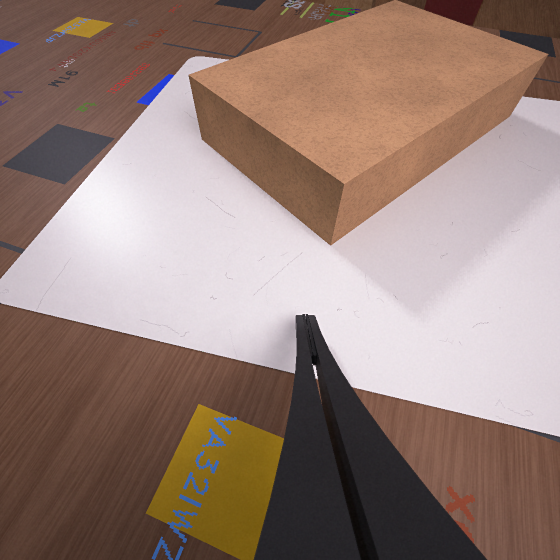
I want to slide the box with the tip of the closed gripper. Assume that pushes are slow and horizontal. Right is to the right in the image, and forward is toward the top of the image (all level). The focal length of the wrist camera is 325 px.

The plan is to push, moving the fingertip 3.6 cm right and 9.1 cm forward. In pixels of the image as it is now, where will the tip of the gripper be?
(356, 186)

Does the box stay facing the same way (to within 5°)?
Yes.
